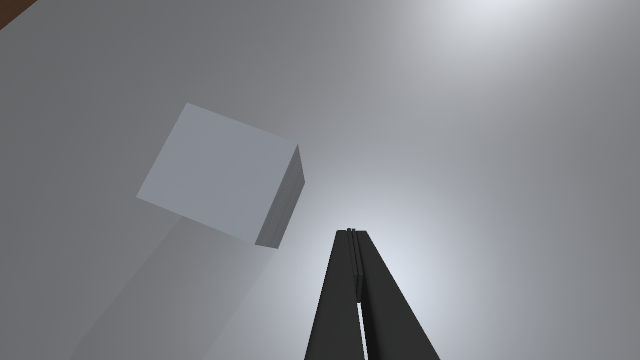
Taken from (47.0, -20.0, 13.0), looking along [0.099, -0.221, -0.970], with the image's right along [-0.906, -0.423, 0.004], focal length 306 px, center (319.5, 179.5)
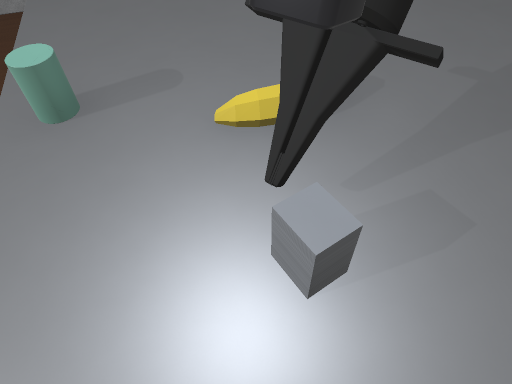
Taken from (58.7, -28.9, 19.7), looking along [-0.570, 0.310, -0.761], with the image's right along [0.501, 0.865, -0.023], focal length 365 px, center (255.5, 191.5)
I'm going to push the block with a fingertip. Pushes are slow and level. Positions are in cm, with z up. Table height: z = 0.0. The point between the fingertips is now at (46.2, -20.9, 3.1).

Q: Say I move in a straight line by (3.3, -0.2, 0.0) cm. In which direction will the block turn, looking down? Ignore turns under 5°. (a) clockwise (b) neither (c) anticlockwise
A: b
